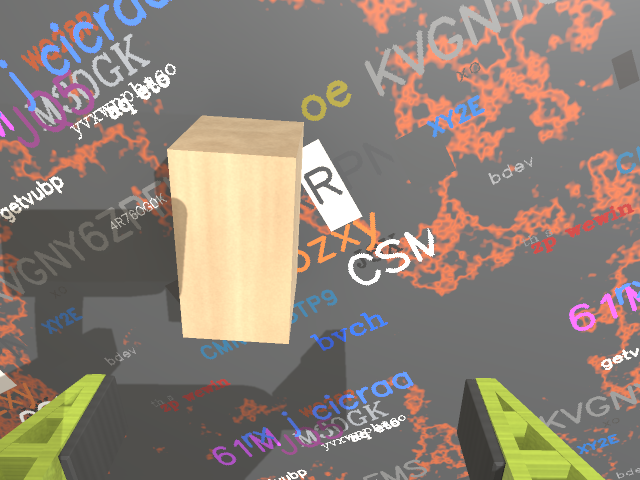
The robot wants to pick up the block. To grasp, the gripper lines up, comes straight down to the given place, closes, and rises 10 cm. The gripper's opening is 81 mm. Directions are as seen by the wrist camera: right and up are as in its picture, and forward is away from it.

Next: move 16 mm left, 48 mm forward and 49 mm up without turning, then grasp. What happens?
It's held firmly, and lifts cleanly.

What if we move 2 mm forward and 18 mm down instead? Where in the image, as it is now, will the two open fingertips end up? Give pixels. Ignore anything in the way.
(126, 473) and (457, 478)

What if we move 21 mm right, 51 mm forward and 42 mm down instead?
(241, 473) and (477, 477)
